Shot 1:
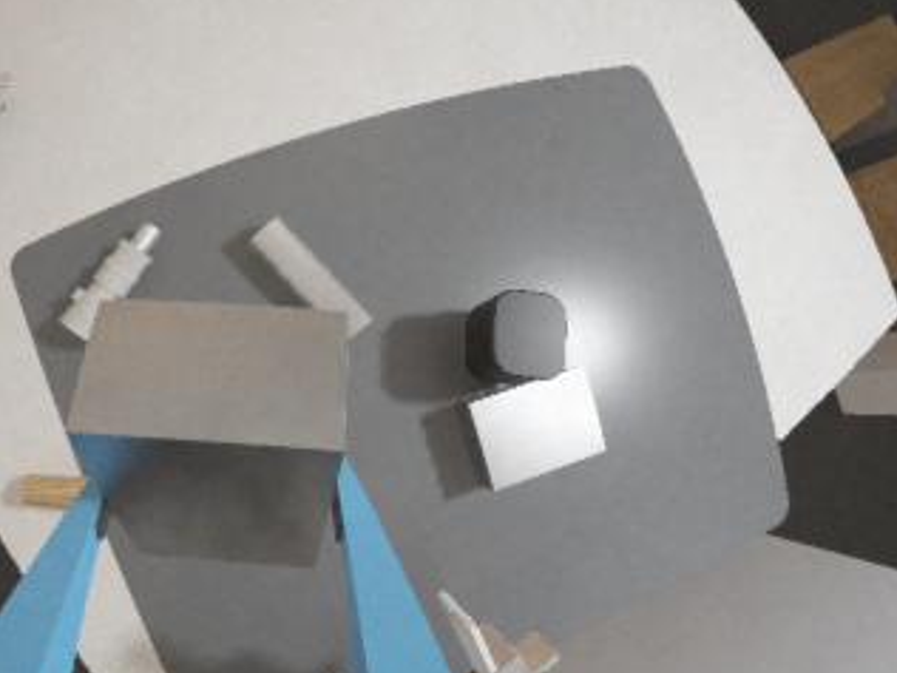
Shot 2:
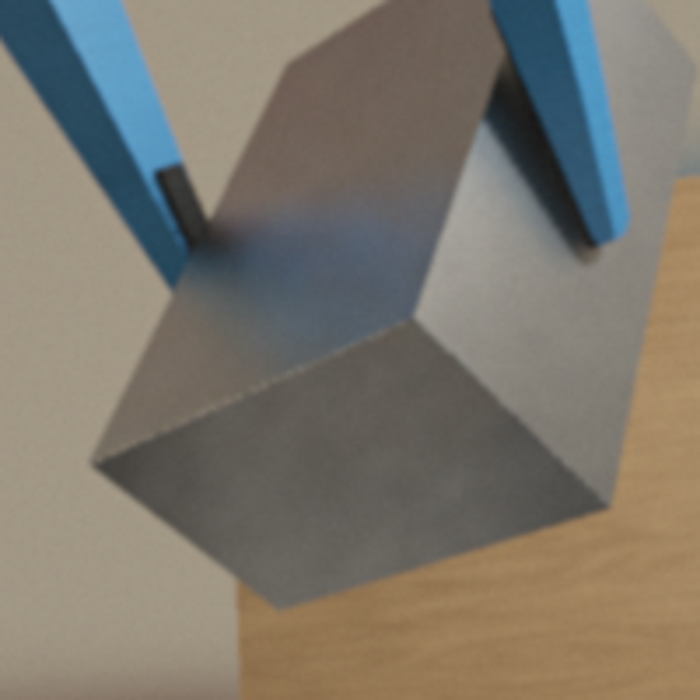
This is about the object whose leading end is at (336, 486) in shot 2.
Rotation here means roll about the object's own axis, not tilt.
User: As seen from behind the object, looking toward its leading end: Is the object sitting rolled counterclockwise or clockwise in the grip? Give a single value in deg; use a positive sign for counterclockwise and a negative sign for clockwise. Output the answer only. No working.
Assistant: -5

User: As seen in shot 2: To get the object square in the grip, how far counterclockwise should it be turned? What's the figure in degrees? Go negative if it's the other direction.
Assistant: -5

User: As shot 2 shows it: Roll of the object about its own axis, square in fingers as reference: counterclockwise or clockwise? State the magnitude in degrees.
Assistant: 5° counterclockwise
